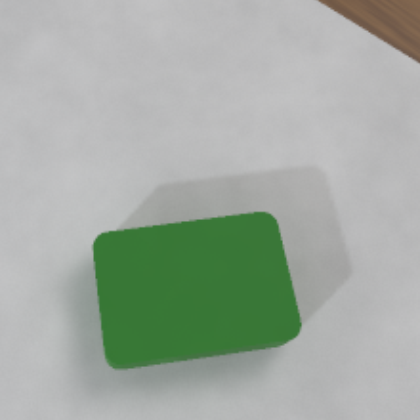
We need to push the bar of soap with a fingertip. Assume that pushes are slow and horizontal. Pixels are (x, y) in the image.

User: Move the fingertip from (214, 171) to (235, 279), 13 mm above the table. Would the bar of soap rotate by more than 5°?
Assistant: Yes
